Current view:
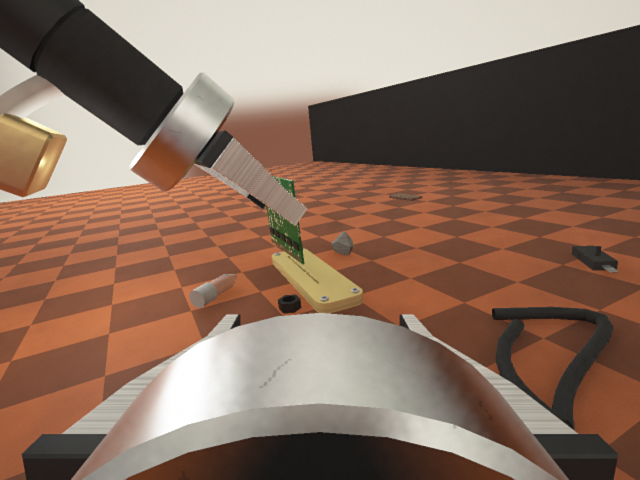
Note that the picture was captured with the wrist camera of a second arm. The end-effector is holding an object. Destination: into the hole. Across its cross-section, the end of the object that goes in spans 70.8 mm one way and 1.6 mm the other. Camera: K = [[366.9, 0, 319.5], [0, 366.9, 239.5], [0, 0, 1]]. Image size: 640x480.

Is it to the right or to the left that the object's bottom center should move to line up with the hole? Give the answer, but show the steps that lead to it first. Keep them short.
Bottom at [286, 252], hole at [301, 267]
Gap along the axis ≈ 11.5 mm
Pushed straight in, it lands at [288, 265]
Its miss has a component of 13.3 px to the left
Scale that way ≈ 1.26 px/mm
Offset = 13.3 / 1.26 = 10.6 mm
Answer: right

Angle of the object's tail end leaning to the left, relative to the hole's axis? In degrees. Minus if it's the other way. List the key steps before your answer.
Bottom at [286, 252]
50 mm back along its center line: [277, 189]
If it were straight, that would be at [278, 189]
The difference has a component of 1.4 px to the left
At about 1.33 px/mm, that's 1.4 / 1.33 = 1.1 mm
Its tail end leans asin(1.1 / 50) = 1° that way, so its bottom points to the right
Answer: +1

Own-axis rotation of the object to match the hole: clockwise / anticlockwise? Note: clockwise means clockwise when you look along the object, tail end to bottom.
clockwise

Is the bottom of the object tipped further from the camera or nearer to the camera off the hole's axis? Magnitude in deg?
0 degrees
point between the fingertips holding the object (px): [281, 208]
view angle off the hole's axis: 70 degrees
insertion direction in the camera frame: [0.09, 0.96, 0.28]
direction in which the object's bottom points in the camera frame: [0.11, 0.95, 0.29]
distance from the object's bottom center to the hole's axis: 13.7 mm
